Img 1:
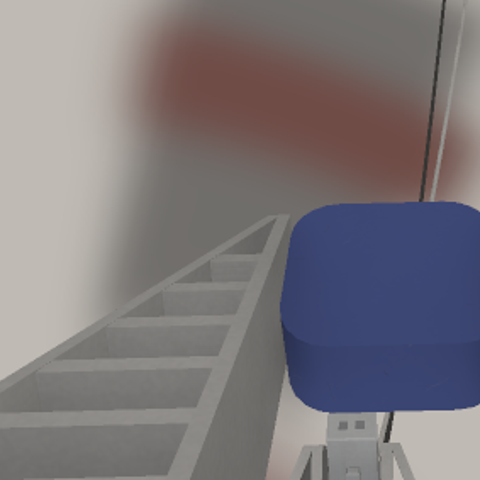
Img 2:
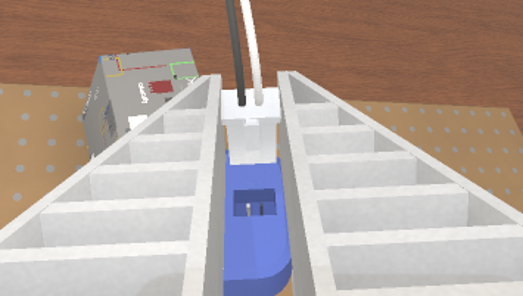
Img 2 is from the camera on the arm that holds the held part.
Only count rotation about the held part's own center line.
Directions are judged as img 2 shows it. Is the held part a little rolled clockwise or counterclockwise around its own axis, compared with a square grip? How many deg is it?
0°
